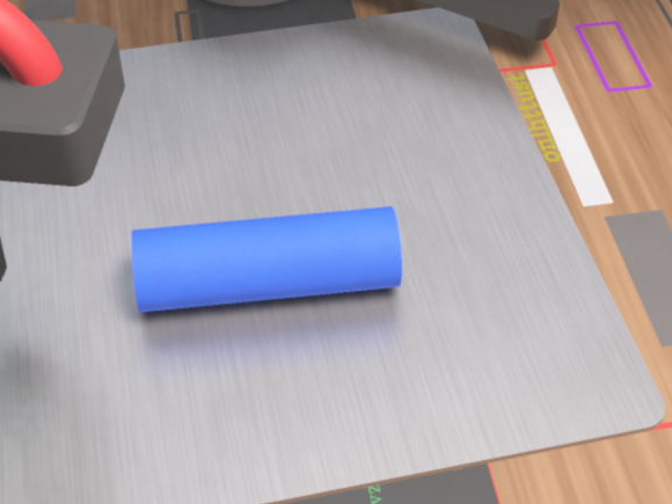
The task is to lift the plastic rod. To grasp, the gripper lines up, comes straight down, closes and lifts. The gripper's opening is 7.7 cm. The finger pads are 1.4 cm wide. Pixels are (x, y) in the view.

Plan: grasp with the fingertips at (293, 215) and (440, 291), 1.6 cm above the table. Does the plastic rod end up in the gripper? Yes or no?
No
